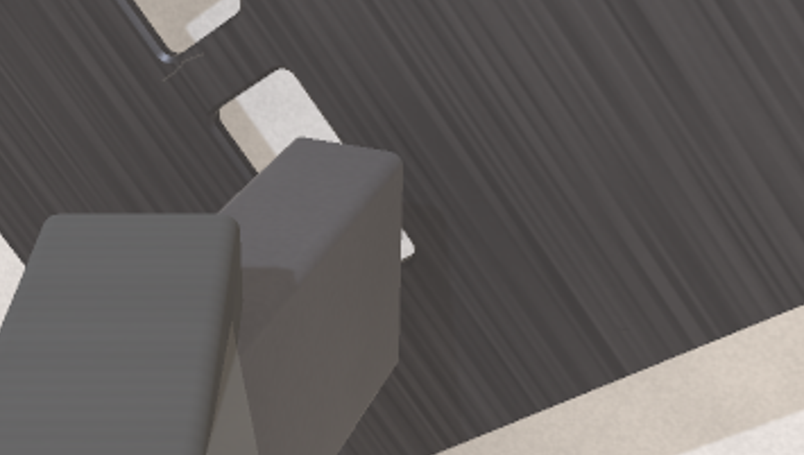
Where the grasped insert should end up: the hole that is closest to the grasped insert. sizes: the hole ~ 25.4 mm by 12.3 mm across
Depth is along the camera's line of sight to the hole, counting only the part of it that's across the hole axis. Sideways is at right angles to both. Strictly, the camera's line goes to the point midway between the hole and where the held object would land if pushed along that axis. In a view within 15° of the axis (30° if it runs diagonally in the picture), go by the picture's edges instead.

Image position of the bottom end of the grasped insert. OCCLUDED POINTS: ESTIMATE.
(348,251)

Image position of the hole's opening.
(311,186)

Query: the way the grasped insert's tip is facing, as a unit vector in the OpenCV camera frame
[0.37, -0.44, 0.82]

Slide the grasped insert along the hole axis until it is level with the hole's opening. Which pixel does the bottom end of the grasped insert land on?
(383,210)

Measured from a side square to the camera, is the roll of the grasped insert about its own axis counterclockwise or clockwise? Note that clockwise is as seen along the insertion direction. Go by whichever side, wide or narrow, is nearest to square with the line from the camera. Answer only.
Counterclockwise

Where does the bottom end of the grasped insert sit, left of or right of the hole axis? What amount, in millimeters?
7.7 mm right

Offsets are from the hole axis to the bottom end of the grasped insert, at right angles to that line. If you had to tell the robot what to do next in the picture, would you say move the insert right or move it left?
I'd say move it left.

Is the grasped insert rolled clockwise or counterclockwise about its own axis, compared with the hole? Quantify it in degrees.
38° clockwise
